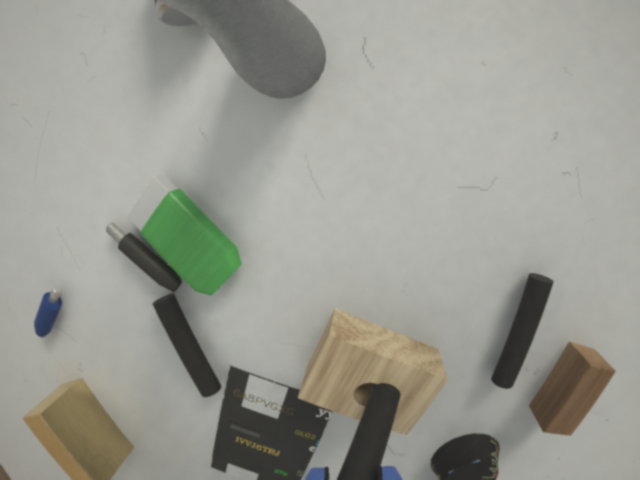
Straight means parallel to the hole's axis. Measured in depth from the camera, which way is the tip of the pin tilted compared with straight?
Toward the camera

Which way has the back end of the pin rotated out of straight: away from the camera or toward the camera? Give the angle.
Away from the camera, 8°

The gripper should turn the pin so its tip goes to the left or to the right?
So the tip goes to the left.

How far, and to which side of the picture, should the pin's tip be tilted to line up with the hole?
15° to the left

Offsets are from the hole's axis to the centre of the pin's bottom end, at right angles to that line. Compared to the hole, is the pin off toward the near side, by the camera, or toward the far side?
Toward the near side, 1.7 mm.

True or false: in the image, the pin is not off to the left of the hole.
True
